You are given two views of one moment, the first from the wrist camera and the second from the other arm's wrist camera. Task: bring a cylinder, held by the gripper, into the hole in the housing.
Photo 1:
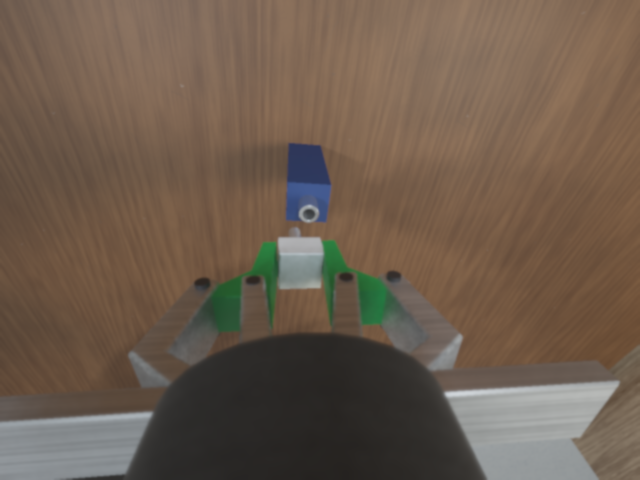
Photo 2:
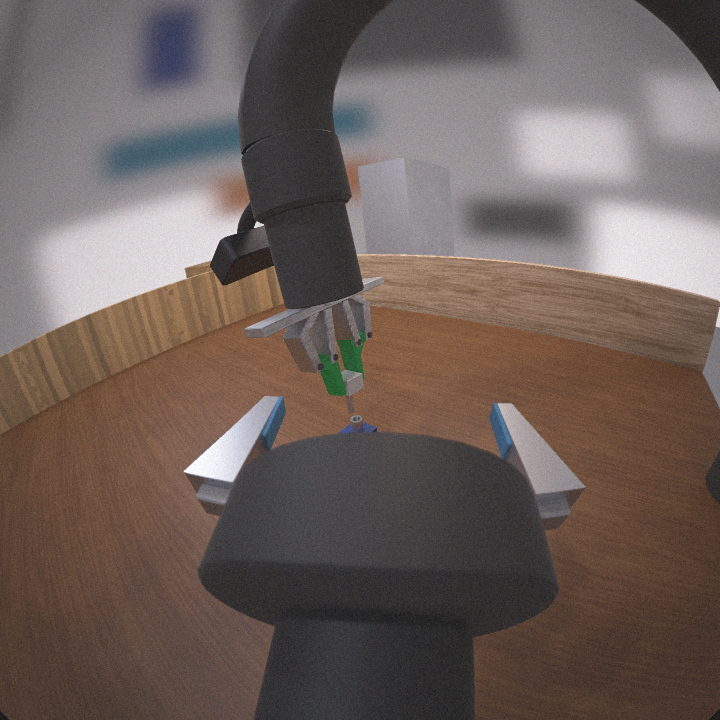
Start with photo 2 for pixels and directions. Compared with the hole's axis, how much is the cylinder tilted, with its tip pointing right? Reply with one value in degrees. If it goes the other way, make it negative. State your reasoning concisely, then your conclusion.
Tip at (351, 411)
30 mm back along its center line: (346, 377)
If it were straight, that would be at (346, 379)
The difference has a component of 0.0 px left
At about 1.32 px/mm, that's 0.0 / 1.32 = 0.0 mm
Its tail end leans asin(0.0 / 30) = 0° that way
=> 0
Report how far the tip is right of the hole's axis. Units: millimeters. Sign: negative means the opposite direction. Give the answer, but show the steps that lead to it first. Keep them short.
Tip at (351, 411), hole at (356, 418)
Gap along the axis ≈ 12.7 mm
Pushed straight in, it lands at (353, 424)
Its miss has a component of 3.8 px left
Scale that way ≈ 1.21 px/mm
Offset = 3.8 / 1.21 = 3.1 mm
=> -3.1
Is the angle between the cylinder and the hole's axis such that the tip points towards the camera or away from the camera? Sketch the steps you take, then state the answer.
If it were straight, the cylinder would be seen about 55° from end-on
It's seen about 61° from end-on
Its tail end leans 61 - 55 = 6° away from the camera, so its tip points towards the camera
=> towards
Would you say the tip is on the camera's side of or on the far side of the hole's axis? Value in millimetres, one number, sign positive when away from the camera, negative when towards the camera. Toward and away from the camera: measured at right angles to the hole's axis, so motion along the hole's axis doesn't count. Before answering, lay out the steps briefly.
Photo 2: tip at (351, 411), hole at (356, 418)
Photo 1: tip at (294, 232), hole at (308, 214)
Let g be the gap along the axis, d the offset away from photo 2's camera, and s the offset to the right in photo 2
s ≈ -3.2 mm
In photo 2 it looks 5.9 mm out along the axis: 0.81 g + 0.59 d = 5.9
In photo 1 it looks 7.9 mm out along the axis: 0.5 g - 0.51 d + 0.7 s = 7.9
Solving: g = 12.7 mm, d = -7.4 mm
=> -7.4
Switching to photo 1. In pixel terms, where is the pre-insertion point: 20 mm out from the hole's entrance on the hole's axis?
(311, 236)
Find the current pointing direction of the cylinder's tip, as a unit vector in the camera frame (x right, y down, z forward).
[-0.16, -0.51, 0.84]
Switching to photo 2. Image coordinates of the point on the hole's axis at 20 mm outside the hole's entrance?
(353, 398)
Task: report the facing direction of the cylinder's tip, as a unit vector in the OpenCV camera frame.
[0.11, 0.94, 0.32]
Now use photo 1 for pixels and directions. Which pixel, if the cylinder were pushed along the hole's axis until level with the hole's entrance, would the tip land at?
(294, 219)
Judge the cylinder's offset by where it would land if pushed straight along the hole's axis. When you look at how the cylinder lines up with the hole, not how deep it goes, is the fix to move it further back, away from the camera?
No
